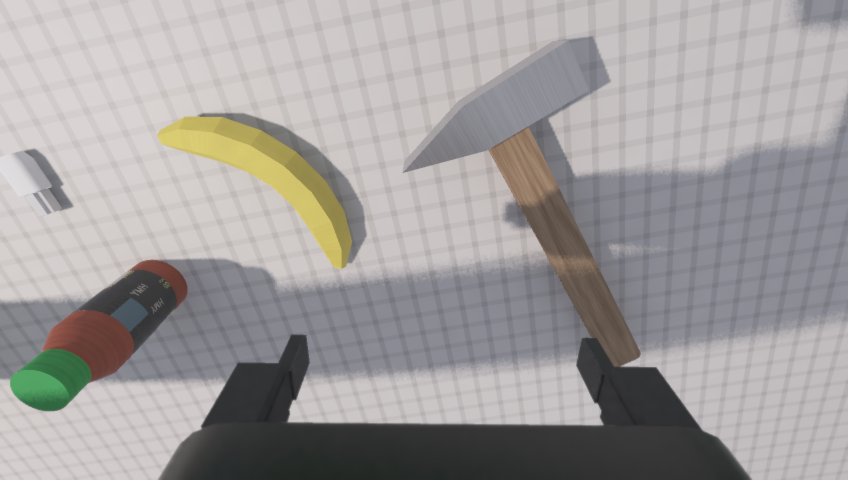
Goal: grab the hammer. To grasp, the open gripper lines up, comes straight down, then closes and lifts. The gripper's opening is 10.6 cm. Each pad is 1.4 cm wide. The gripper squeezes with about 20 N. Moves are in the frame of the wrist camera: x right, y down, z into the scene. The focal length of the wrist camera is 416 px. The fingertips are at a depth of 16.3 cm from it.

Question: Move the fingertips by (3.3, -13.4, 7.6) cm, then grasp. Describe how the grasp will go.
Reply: It swings in the fingers, since they grip too far from its center of mass.
